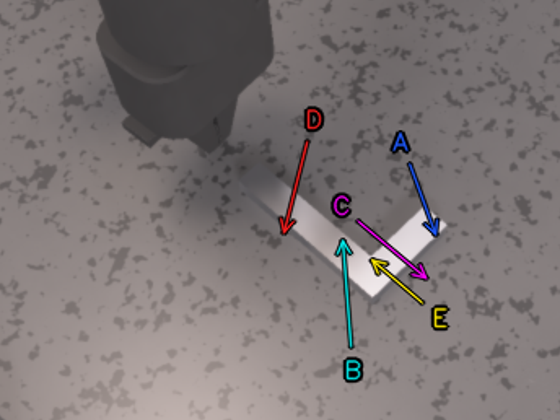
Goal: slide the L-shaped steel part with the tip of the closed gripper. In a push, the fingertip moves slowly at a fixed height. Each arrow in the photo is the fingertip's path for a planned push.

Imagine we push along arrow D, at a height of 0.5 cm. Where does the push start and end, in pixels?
From (307, 141) to (284, 232)

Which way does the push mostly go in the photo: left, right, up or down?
down

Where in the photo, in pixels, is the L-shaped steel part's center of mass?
(341, 235)

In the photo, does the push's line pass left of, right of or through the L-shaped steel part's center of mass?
Left of it

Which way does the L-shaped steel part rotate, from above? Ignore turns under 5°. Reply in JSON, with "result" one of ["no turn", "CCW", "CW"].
{"result": "CCW"}
